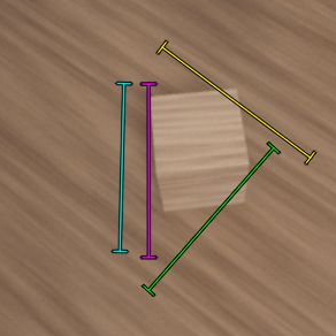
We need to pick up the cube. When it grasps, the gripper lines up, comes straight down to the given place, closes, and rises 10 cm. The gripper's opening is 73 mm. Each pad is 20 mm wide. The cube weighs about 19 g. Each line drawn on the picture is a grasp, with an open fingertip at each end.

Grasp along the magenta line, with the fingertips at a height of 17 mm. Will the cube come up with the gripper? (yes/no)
yes
